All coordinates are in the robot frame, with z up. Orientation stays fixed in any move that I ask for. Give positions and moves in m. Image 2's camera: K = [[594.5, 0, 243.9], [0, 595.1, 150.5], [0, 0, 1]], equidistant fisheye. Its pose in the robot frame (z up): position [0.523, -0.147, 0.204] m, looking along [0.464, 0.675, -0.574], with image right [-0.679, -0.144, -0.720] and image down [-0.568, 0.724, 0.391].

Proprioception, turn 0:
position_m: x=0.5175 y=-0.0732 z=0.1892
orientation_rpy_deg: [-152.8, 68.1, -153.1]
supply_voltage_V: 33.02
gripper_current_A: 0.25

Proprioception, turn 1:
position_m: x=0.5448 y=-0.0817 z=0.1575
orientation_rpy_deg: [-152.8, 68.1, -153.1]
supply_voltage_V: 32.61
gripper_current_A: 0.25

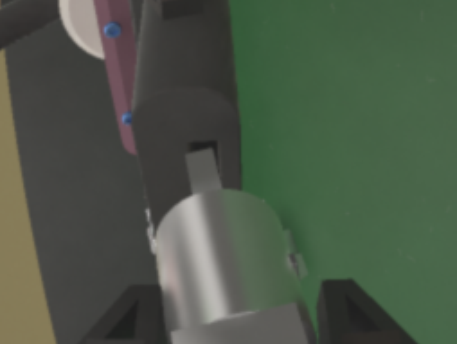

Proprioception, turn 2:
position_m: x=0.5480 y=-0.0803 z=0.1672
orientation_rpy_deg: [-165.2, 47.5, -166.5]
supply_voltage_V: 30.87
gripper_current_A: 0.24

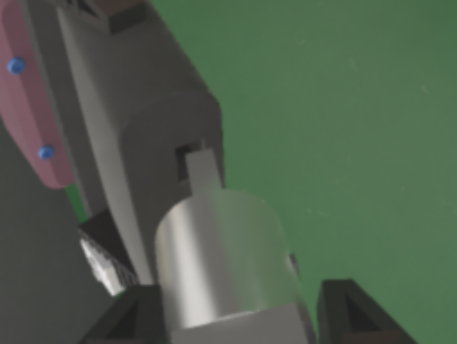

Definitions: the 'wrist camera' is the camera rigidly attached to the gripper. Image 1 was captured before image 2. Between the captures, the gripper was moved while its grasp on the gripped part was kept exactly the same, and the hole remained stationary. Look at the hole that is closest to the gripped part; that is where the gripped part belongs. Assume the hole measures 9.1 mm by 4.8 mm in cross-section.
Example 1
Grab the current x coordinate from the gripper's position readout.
0.5480 m
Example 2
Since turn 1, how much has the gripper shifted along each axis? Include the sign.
x=0.0032 y=0.0014 z=0.0097
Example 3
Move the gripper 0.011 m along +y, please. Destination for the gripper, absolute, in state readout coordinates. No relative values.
x=0.5480 y=-0.0693 z=0.1672
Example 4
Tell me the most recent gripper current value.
0.24 A
